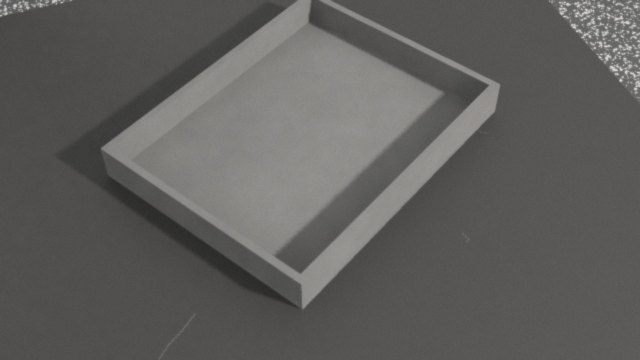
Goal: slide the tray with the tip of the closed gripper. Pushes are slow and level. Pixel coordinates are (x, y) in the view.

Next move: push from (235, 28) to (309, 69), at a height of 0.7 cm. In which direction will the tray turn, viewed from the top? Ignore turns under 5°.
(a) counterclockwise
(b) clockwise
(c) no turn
b
